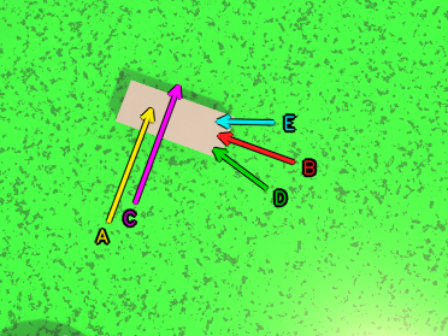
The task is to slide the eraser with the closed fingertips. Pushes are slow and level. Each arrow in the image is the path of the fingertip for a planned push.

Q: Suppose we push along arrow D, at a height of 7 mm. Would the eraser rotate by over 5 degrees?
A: No.

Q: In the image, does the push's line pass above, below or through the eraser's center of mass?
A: Through it

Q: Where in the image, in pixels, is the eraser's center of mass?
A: [176, 120]
